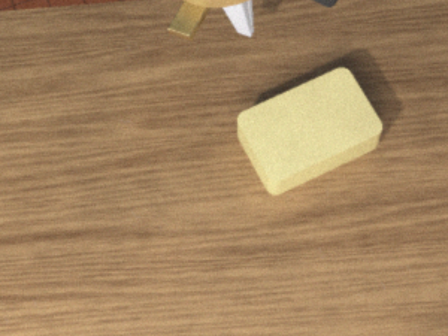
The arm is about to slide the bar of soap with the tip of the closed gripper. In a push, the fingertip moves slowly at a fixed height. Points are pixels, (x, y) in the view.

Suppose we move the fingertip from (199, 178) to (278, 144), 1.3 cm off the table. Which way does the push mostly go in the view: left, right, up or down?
right

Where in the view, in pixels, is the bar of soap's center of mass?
(308, 130)

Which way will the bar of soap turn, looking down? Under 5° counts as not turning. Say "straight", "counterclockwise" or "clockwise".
straight
